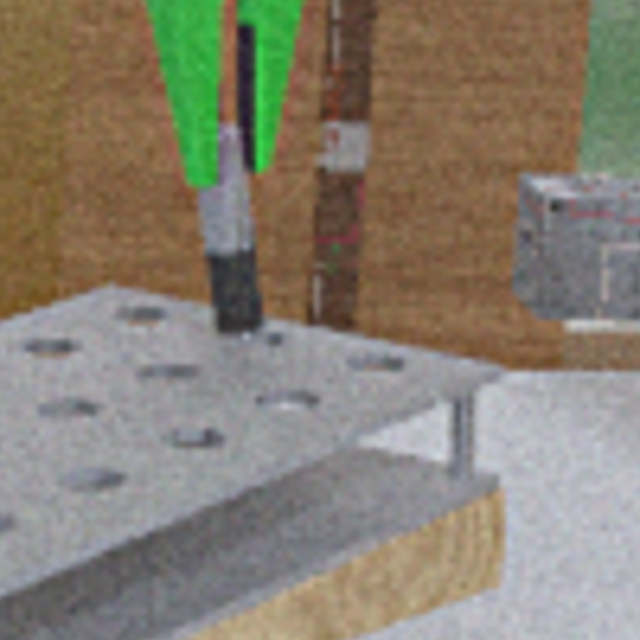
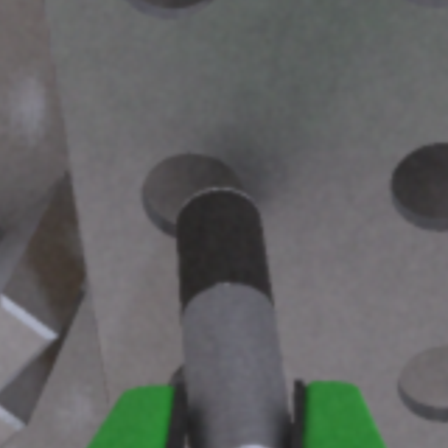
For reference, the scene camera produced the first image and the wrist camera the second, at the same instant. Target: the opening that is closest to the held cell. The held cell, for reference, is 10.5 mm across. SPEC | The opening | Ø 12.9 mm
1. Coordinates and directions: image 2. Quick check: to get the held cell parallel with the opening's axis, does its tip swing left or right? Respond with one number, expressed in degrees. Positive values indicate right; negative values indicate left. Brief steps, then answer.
Tip at [218, 221]
30 mm back along its center line: [235, 389]
If it were straight, that would be at [195, 380]
The difference has a component of 41.5 px right
At about 9.66 px/mm, that's 41.5 / 9.66 = 4.3 mm
Its tail end leans asin(4.3 / 30) = 8° that way, so its tip points left
=> 8
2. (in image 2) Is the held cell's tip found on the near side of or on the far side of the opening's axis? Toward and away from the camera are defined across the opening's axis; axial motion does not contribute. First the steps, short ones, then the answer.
Image 2: tip at [218, 221], opening at [193, 198]
Image 1: tip at [240, 329], opening at [257, 338]
Let g be the gap along the axis, d the offset away from image 2's camera, and s the offset to the right in image 2
s ≈ 3.5 mm
In image 2 it looks 2.3 mm out along the axis: 0.54 g + 0.84 d - 0.02 s = 2.3
In image 1 it looks 2.0 mm out along the axis: 0.96 g + 0.21 d - 0.18 s = 2.0
Solving: g = 2.5 mm, d = 1.2 mm
=> Far side
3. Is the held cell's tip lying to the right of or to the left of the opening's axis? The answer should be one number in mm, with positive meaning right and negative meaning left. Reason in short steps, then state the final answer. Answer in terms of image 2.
Tip at [218, 221], opening at [193, 198]
Gap along the axis ≈ 2.5 mm
Pushed straight in, it lands at [219, 210]
Its miss has a component of 28.2 px right
Scale that way ≈ 8.09 px/mm
Offset = 28.2 / 8.09 = 3.5 mm
=> 3.5
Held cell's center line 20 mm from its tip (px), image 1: [229, 240]
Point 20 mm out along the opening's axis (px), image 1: [257, 247]
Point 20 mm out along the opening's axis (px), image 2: [176, 294]
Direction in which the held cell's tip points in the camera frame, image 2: [-0.14, -0.49, 0.86]
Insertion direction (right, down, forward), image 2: [0.00, -0.46, 0.89]
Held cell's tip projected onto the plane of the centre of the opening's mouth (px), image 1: [240, 340]
